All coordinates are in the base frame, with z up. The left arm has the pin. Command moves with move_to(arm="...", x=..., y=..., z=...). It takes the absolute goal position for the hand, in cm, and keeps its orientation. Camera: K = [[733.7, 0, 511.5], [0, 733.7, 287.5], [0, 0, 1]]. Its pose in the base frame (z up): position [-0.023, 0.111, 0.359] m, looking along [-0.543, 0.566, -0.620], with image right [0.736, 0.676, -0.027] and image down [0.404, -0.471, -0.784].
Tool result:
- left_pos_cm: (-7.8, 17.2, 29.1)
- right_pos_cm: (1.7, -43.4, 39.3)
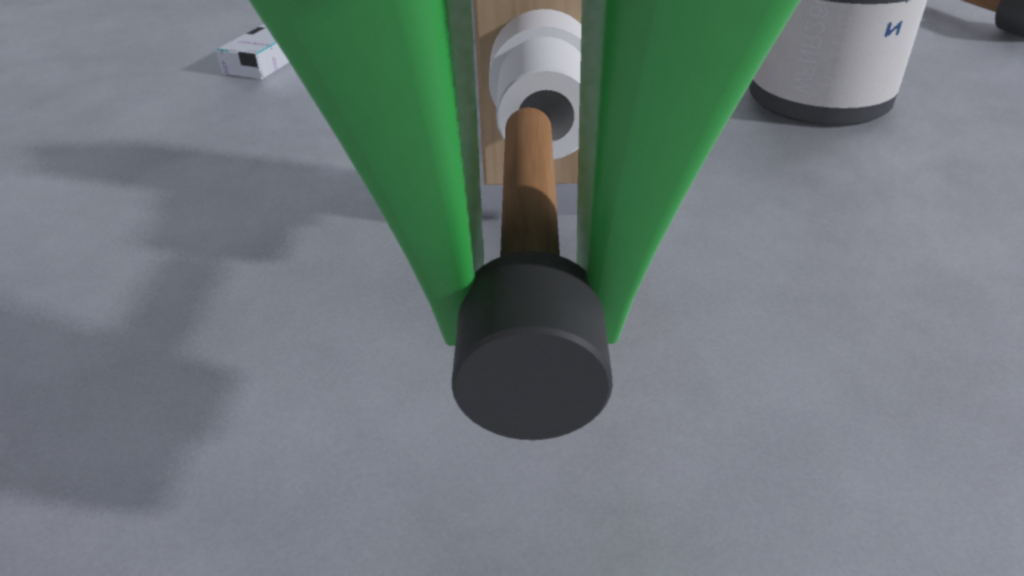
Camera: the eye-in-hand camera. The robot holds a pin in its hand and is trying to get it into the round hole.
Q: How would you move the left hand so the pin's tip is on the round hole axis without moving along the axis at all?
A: move_to(arm="left", x=-7.5, y=17.4, z=29.2)
